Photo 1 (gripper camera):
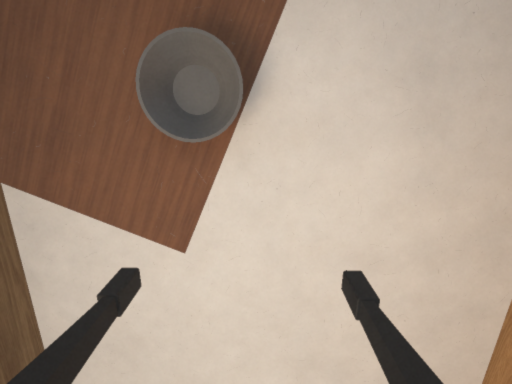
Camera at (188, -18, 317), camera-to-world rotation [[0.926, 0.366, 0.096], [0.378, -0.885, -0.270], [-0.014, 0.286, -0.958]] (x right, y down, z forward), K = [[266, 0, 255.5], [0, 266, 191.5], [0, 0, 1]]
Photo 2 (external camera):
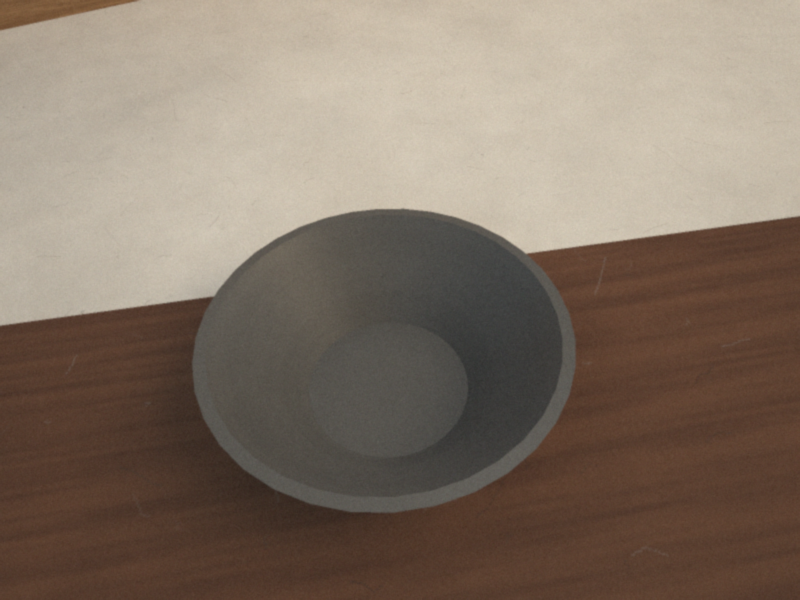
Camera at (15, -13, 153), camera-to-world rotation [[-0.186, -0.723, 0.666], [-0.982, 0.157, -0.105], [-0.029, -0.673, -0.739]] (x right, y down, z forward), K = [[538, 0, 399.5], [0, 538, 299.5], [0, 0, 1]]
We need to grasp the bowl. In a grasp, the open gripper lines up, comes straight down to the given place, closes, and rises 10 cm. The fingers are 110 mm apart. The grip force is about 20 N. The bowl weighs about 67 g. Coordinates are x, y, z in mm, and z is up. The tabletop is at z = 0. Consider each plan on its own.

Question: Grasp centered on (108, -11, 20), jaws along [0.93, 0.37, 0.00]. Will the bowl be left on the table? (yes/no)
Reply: no

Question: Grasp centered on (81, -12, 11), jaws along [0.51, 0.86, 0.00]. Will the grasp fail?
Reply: Yes.

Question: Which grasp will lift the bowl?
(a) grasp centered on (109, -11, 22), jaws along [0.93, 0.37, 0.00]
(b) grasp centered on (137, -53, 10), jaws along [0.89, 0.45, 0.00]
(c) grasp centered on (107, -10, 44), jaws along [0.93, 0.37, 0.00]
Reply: (a)

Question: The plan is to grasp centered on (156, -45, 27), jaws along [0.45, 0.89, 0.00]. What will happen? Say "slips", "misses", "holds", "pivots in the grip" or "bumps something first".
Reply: slips

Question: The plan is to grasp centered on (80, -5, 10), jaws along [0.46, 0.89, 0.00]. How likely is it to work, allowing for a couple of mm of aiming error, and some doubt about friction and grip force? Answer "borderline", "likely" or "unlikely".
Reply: borderline

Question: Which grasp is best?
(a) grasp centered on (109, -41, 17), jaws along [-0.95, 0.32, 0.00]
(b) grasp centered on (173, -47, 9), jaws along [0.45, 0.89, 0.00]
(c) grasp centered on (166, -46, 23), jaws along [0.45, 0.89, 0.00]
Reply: (a)
